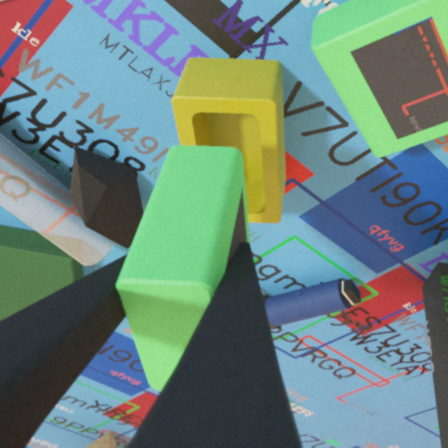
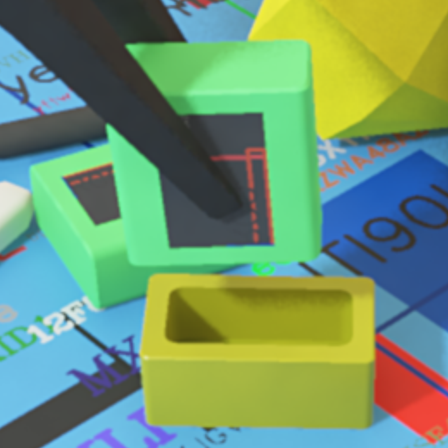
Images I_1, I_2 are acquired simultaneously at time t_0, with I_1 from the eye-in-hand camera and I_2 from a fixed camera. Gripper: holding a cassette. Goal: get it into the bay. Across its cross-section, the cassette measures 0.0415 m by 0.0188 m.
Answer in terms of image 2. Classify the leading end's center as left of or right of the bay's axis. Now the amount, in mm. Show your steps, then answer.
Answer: Leading end at (226,238), bay at (259,316)
Gap along the axis ≈ 22.6 mm
Pushed straight in, it lands at (229,318)
Its miss has a component of 30.0 px left
Scale that way ≈ 4.4 px/mm
Offset = 30.0 / 4.4 = 6.8 mm
Answer: left, 6.8 mm
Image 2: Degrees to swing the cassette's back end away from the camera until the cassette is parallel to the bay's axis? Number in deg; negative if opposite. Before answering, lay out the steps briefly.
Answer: Leading end at (226,238)
30 mm back along its center line: (213,122)
If it were straight, that would be at (221,122)
The difference has a component of 0.6 px farther from the camera
At about 2.79 px/mm, that's 0.6 / 2.79 = 0.2 mm
Its back end leans asin(0.2 / 30) = 0° that way
Answer: 0
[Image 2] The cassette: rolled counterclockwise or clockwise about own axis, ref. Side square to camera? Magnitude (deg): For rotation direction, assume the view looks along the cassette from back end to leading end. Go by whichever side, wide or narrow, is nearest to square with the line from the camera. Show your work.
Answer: Across its leading end, its midline runs from (134,241) to (318,236)
Square to the camera, that would run from (134,248) to (318,229)
So it's rolled about 7° clockwise
Answer: clockwise, 7 degrees
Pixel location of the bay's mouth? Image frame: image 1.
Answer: (231,167)
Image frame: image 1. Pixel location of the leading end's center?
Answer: (213,204)
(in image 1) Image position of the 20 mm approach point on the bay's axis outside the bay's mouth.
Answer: (220,214)
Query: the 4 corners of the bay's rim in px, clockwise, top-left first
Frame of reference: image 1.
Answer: (190,111), (258,114), (266,214), (208,212)
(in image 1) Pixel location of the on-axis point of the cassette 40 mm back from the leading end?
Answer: (180,330)
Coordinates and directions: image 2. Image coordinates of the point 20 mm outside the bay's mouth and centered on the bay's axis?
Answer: (258,246)
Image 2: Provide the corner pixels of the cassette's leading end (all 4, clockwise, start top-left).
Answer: (138,216), (319,211), (317,261), (131,266)
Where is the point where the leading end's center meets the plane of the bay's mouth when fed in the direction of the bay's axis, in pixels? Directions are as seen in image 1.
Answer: (226,150)
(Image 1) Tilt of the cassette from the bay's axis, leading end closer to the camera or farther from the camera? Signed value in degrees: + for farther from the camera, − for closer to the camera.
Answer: 3
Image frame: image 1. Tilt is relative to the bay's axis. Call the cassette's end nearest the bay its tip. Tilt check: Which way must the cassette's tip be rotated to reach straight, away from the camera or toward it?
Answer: The tip must be rotated 3° toward the camera.
